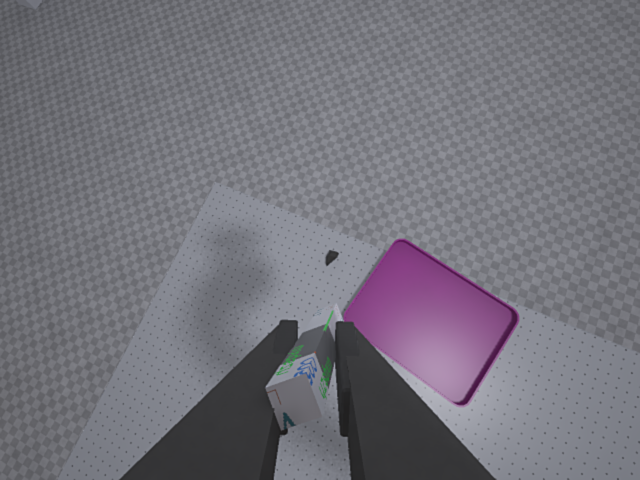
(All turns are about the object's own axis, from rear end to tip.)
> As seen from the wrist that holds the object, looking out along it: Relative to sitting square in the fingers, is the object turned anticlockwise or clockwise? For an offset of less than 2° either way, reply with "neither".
anticlockwise
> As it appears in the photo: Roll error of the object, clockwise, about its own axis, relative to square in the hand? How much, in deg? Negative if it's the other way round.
-23.2
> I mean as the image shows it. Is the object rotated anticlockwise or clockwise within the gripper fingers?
anticlockwise
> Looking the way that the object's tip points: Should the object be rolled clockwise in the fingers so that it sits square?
yes
